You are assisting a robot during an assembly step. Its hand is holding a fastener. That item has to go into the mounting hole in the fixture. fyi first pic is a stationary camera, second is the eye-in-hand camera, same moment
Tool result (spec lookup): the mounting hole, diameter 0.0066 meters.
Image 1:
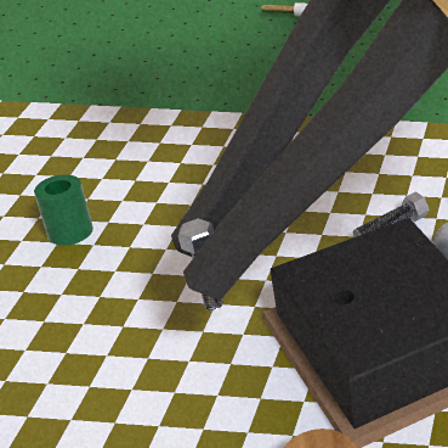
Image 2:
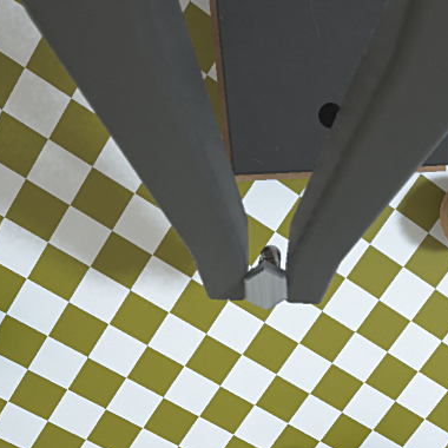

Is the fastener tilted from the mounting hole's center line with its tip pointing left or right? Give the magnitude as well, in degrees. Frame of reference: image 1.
2 degrees right
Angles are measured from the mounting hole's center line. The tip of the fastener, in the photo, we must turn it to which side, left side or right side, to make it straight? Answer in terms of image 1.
left
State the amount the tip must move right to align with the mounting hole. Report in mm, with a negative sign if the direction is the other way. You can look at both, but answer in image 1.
41
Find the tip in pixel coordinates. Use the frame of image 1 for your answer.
(213, 305)
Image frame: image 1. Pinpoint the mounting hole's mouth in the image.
(344, 297)
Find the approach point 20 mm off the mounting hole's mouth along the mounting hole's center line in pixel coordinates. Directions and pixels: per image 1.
(339, 249)
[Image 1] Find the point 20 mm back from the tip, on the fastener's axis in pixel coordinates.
(201, 256)
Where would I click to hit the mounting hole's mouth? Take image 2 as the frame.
(330, 115)
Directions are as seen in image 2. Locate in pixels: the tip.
(270, 254)
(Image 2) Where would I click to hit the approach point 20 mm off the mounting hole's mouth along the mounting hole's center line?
(337, 115)
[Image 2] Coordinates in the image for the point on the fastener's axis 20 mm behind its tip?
(267, 275)
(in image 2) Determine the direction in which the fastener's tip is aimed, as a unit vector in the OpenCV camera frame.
[-0.09, -0.32, 0.94]
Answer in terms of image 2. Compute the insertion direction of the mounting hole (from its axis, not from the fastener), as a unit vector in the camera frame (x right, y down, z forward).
[-0.11, -0.30, 0.95]
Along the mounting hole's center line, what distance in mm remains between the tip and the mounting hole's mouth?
0 mm
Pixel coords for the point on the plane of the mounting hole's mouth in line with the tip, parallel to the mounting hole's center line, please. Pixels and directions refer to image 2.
(270, 254)
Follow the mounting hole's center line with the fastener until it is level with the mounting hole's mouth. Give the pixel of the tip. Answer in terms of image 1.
(214, 305)
